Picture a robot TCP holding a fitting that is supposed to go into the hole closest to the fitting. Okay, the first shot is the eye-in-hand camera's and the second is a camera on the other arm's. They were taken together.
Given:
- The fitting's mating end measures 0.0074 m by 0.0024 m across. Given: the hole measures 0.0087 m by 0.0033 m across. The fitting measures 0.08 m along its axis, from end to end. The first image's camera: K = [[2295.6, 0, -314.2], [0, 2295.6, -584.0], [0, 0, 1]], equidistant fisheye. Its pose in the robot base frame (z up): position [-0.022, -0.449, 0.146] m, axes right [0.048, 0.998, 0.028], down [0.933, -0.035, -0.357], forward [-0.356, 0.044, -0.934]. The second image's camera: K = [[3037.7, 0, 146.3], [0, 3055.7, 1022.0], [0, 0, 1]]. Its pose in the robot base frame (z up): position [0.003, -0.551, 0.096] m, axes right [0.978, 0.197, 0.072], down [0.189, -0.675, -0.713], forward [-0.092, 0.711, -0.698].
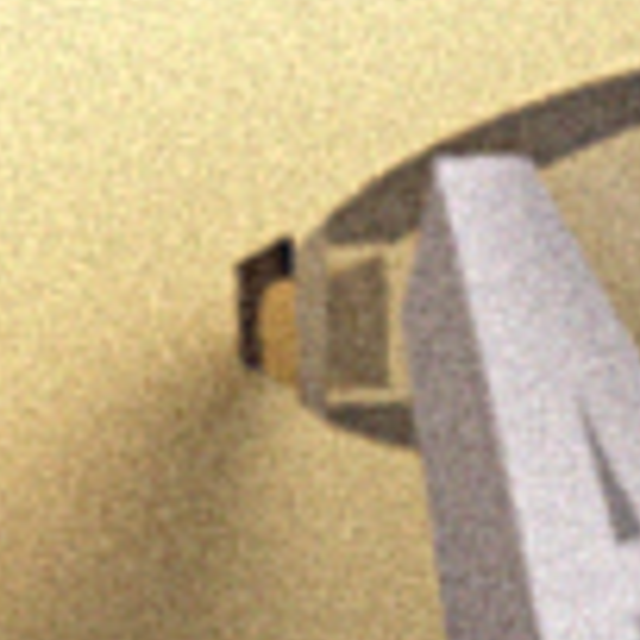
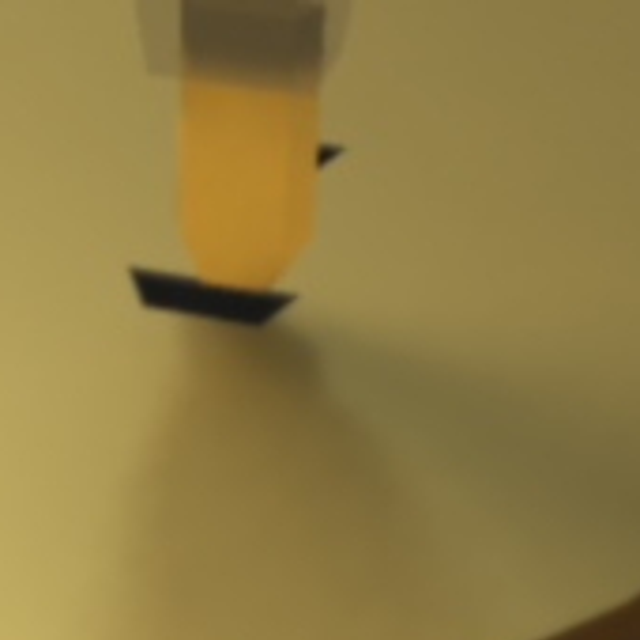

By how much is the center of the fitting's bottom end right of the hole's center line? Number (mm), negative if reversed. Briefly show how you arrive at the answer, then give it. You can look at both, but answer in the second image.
Tip at (235, 280), hole at (207, 298)
Gap along the axis ≈ 1.4 mm
Pushed straight in, it lands at (233, 304)
Its miss has a component of 25.9 px right
Scale that way ≈ 18.99 px/mm
Offset = 25.9 / 18.99 = 1.4 mm
Final answer: 1.4
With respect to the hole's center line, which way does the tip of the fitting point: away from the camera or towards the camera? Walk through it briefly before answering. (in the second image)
If it were straight, the fitting would be seen about 60° from end-on
It's seen about 64° from end-on
Its back end leans 64 - 60 = 4° away from the camera, so its tip points towards the camera
Final answer: Towards
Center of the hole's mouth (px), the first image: (267, 311)
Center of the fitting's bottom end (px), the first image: (273, 335)
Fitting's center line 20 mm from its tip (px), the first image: (407, 315)
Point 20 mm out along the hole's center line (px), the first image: (374, 316)
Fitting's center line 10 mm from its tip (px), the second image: (243, 94)
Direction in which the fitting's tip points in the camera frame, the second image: [-0.02, 0.77, 0.64]
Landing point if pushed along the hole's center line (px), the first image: (266, 334)
